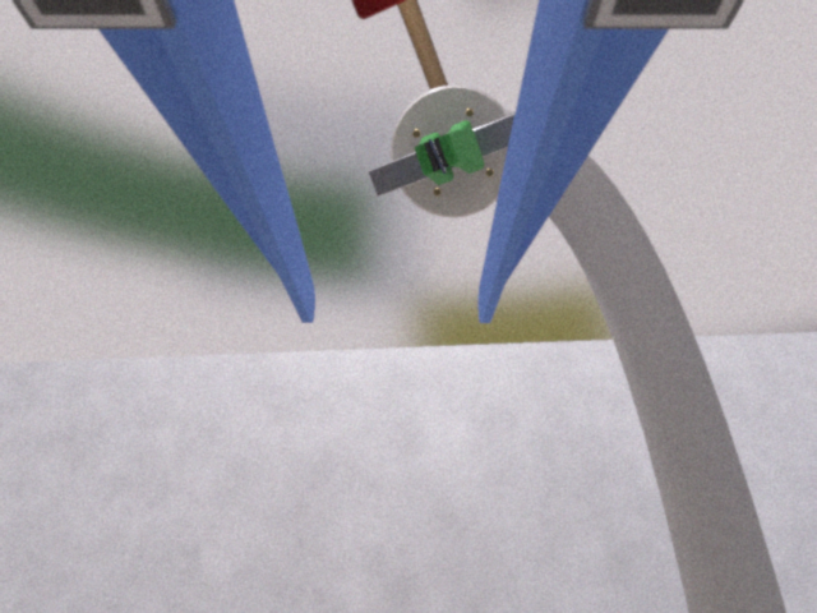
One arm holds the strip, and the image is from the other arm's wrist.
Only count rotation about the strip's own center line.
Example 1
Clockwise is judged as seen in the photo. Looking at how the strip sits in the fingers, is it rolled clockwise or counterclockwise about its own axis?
counterclockwise
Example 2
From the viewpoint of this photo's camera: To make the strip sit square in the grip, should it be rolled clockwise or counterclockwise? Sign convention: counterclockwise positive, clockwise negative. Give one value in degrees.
-4
